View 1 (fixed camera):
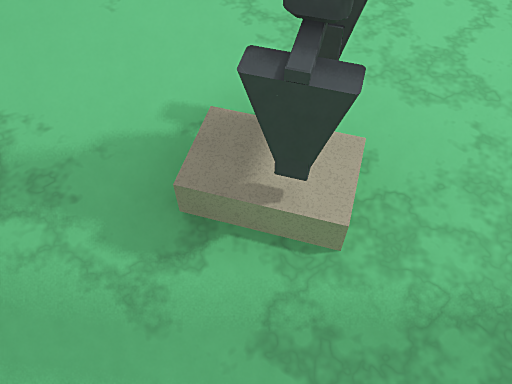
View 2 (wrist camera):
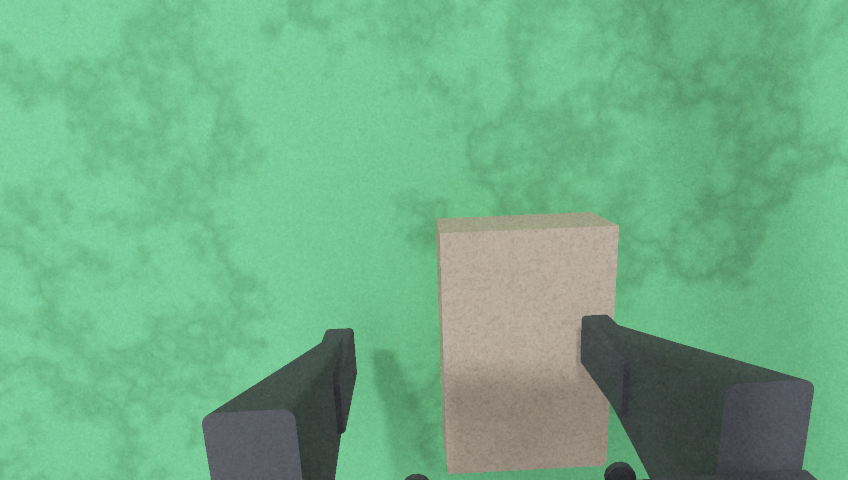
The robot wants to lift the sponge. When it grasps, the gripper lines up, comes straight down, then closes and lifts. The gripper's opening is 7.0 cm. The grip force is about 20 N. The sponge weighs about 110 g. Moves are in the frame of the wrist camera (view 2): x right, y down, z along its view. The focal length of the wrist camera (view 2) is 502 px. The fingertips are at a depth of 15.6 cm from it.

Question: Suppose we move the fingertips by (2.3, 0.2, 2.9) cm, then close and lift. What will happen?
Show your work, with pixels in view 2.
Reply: Open fingertips: (428, 340) and (617, 330)
Their height above the table: 1.5 cm
Way in: clear.
The fingers overlap it by 1.1 cm from their tips.
Width at the pads: 5.8 cm
Once gripped, the pads press on it head-on.
Weight: about 110 g
Center of mass: (520, 341), 0.3 cm horizontally from the middle of where it's gripped
The pads can hold that.
Answer: It's held firmly, and lifts cleanly.
